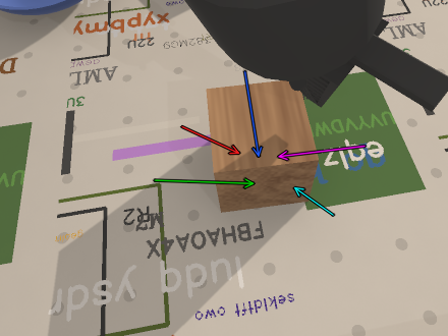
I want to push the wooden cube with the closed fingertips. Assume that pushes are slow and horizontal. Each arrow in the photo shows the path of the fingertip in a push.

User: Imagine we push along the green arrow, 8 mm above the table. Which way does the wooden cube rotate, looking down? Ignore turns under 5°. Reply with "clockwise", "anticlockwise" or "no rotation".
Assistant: anticlockwise
